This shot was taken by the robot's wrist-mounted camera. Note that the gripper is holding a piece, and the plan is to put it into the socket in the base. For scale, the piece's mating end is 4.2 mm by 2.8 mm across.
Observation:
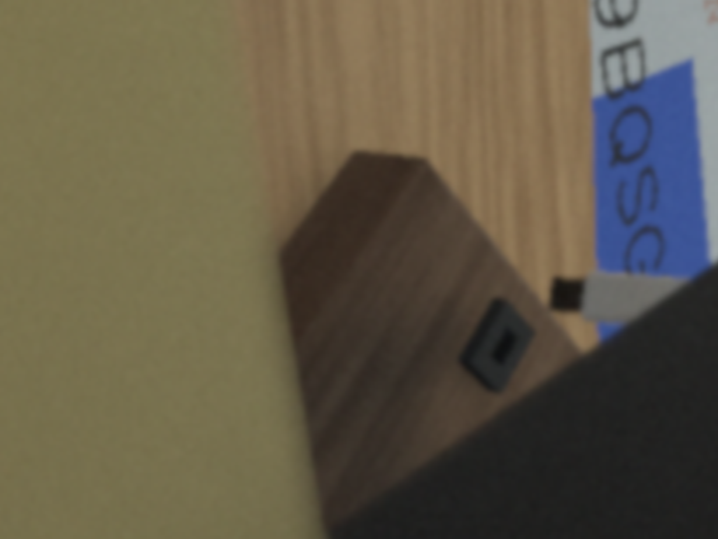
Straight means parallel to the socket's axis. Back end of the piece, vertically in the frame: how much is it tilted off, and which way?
5°, up
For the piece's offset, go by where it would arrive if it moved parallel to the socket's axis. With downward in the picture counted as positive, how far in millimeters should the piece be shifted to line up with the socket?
+7.8 mm
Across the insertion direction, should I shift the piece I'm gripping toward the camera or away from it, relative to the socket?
I should shift it away from the camera.
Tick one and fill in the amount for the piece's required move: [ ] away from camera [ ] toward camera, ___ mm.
Away from camera, 4.5 mm
